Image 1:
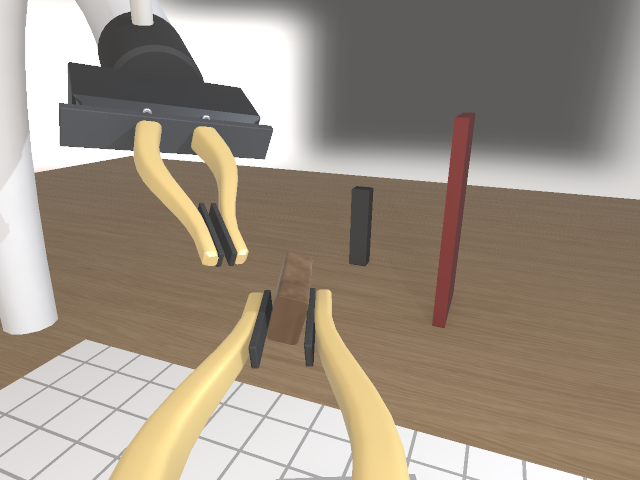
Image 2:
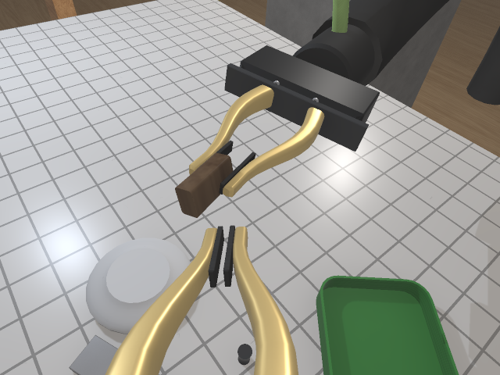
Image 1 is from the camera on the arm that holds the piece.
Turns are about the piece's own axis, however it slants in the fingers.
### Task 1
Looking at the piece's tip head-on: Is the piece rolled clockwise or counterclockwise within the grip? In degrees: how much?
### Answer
Counterclockwise, 19°

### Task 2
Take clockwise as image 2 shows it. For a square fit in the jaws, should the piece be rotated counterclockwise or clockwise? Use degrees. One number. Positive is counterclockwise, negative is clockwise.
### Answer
-19

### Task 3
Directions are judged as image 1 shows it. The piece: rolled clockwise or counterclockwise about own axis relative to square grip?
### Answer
Clockwise

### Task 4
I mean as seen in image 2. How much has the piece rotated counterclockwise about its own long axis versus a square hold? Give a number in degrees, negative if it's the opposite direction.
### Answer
19
